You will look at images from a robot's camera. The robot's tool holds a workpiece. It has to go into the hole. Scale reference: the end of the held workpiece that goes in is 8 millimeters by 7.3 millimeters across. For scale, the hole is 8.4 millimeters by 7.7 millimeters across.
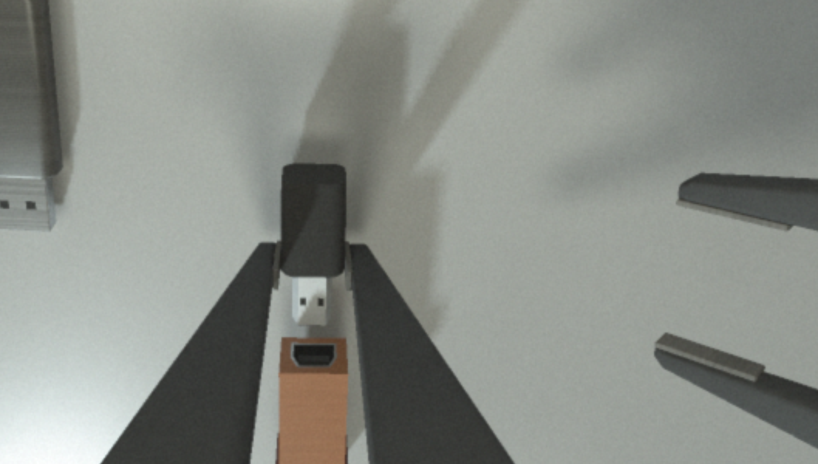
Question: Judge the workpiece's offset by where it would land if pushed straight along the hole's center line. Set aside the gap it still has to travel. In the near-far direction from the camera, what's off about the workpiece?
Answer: It's too far from the camera.
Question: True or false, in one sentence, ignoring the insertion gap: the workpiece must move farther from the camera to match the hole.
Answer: False, it must not move farther from the camera.
